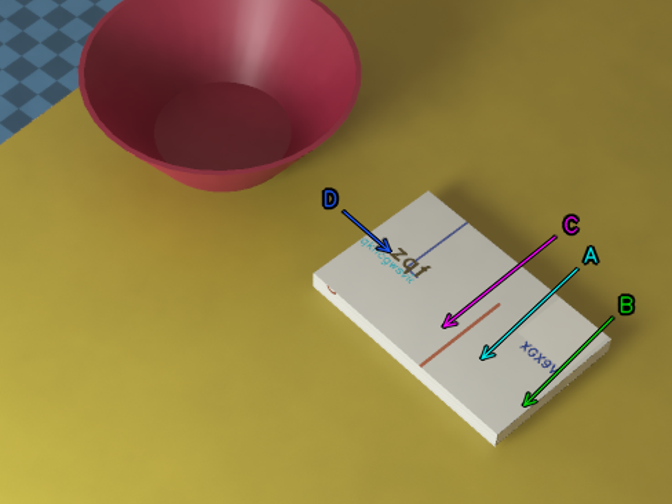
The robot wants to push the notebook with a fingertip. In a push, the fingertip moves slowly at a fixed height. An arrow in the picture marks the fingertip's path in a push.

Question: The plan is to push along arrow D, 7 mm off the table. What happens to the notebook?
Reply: It slides along with almost no turn.
